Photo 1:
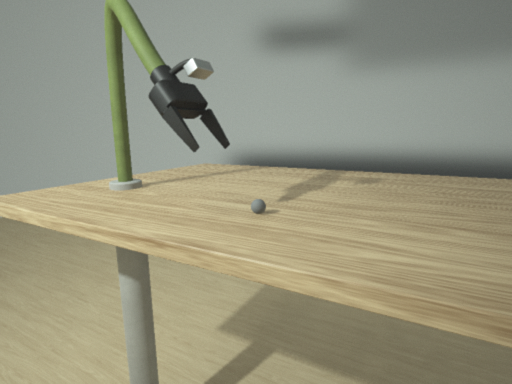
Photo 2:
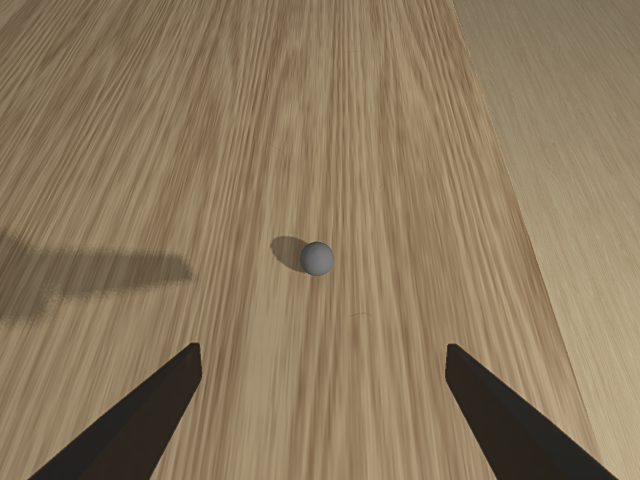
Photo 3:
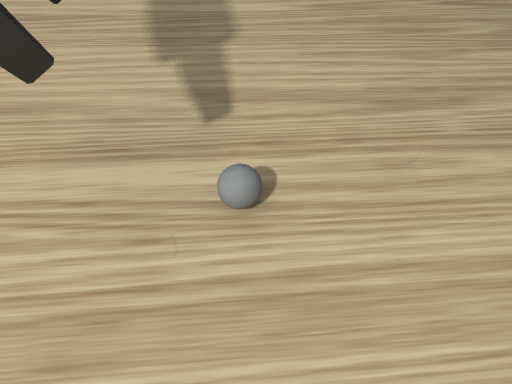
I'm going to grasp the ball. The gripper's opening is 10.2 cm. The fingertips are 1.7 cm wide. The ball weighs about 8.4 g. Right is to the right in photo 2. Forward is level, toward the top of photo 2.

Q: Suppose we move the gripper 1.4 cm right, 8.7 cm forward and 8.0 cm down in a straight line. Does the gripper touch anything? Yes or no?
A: No
